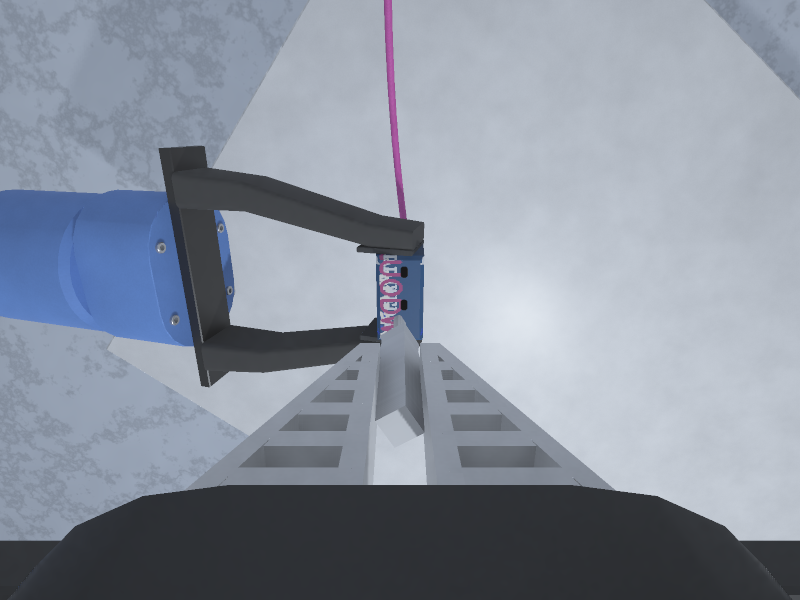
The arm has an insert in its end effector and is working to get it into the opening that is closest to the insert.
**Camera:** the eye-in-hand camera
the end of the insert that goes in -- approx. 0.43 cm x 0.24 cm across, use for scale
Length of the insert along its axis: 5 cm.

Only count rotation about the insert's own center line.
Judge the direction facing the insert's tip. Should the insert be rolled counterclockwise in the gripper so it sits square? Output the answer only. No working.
Yes
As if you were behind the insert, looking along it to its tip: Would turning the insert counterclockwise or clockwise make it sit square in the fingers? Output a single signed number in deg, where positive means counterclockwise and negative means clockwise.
-31.2
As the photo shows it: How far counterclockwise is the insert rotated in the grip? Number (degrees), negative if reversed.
+31.2
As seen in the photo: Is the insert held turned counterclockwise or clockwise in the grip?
Counterclockwise
